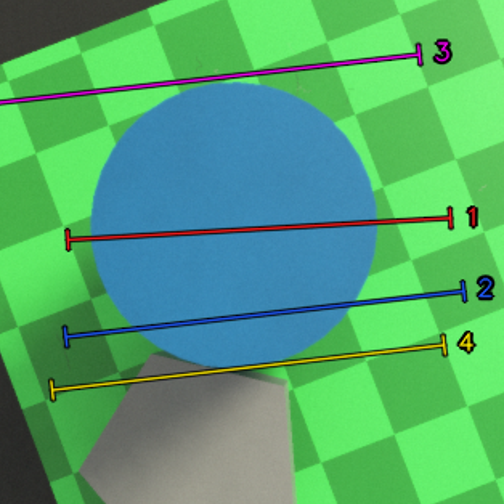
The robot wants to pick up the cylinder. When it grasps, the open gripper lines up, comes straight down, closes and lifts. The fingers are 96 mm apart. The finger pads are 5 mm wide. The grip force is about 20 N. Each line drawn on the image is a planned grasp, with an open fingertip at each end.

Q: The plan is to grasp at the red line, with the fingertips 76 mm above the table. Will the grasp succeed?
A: Yes.
